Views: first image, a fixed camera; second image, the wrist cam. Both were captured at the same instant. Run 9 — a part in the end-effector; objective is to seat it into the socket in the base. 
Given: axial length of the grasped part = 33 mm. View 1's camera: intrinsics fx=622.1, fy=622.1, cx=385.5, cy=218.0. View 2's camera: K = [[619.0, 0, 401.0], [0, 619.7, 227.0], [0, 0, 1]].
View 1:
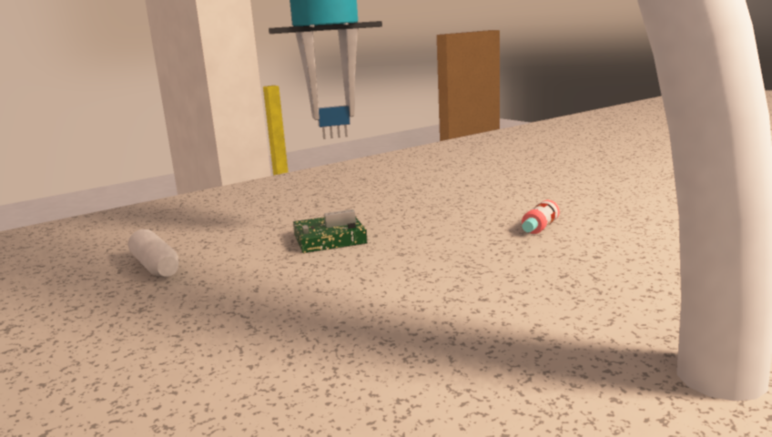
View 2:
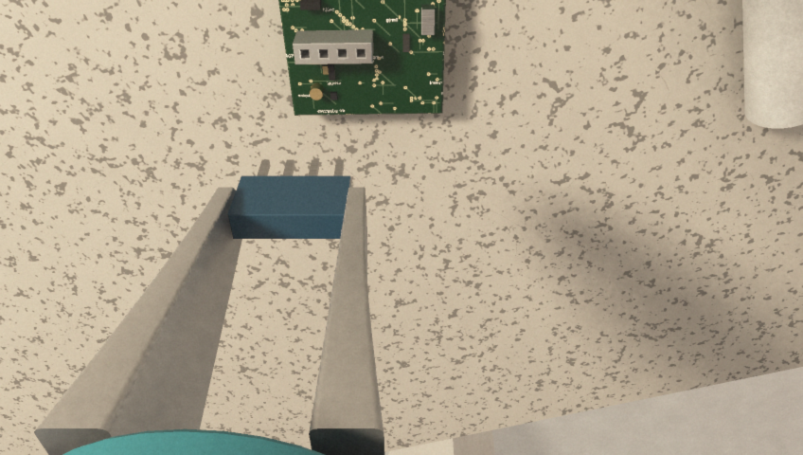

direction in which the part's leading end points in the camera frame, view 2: [0.00, -0.63, 0.78]
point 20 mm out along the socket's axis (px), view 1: (338, 194)
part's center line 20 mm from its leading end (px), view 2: (294, 199)
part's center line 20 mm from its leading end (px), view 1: (333, 119)
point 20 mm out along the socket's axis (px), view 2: (328, 74)
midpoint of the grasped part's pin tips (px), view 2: (303, 163)

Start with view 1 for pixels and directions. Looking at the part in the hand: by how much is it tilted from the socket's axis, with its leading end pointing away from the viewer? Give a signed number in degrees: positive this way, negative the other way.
0
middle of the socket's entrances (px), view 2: (332, 54)
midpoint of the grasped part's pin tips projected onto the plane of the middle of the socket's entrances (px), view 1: (341, 211)

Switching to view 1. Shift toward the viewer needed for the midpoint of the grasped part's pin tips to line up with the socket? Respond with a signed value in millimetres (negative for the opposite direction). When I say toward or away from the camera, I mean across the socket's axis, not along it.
+1.8
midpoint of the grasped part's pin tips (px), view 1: (335, 137)
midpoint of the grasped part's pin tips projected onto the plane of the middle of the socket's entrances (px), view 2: (327, 57)
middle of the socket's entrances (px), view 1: (339, 212)

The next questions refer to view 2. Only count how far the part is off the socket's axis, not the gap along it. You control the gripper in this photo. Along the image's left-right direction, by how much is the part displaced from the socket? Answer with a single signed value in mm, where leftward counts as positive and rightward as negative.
+2.1 mm

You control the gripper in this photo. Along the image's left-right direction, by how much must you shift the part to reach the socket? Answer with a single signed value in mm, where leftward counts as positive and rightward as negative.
-2.1 mm

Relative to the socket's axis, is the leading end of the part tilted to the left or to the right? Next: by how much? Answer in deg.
0 degrees
